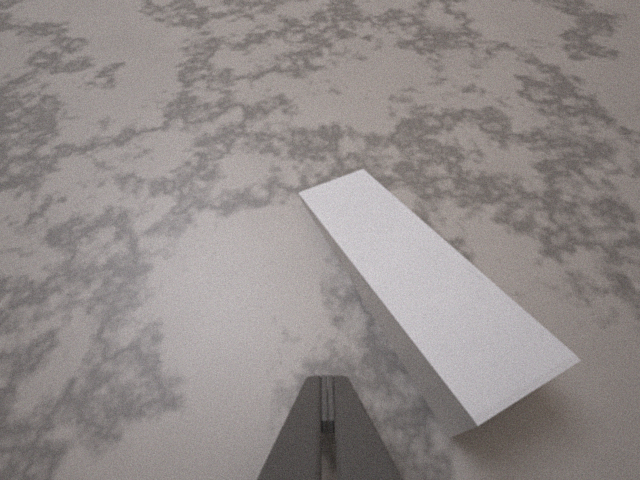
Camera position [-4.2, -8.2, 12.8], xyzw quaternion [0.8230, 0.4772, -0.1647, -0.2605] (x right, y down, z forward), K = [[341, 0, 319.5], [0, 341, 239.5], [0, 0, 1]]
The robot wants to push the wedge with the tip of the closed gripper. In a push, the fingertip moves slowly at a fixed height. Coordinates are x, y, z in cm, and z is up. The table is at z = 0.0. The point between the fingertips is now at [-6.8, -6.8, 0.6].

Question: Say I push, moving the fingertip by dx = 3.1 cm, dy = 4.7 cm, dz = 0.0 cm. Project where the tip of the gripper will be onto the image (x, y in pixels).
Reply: [498, 392]

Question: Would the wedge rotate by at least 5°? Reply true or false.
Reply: true

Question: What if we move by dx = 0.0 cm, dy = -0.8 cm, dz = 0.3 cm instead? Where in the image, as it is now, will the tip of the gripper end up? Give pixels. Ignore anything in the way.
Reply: [304, 391]
